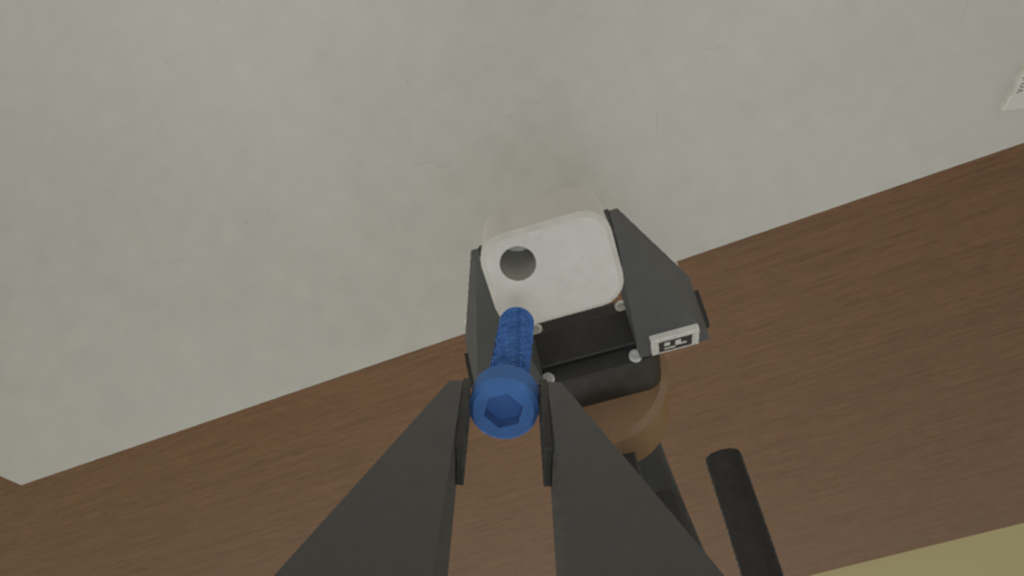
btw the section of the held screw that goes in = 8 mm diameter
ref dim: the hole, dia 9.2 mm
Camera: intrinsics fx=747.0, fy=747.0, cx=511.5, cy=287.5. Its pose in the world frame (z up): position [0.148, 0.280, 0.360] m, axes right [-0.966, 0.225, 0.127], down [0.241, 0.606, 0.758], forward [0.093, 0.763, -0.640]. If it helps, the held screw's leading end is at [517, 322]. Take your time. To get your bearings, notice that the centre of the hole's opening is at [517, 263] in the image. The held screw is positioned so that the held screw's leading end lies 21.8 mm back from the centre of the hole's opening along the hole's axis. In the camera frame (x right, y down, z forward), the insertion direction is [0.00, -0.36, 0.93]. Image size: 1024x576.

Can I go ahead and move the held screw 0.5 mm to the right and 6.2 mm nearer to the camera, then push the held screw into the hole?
No. Tilt the held screw's back end 3.9° to the right, pivoting on its tip. Then make that move, and push it straight in.
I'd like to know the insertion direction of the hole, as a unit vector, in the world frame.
[0.00, 0.49, -0.87]
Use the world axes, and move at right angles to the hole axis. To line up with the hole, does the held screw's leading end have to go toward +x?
No
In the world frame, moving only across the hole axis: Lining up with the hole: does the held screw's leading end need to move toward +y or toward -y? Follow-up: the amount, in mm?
5.1 mm -y
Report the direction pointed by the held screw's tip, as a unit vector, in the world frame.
[-0.06, 0.51, -0.86]
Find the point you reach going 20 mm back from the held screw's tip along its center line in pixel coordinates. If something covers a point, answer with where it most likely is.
[510, 361]
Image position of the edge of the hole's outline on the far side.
[518, 280]
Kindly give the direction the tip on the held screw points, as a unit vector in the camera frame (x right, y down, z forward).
[0.07, -0.36, 0.93]
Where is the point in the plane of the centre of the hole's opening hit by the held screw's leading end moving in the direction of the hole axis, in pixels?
[516, 286]
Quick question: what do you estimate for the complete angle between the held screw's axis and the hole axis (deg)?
4.0
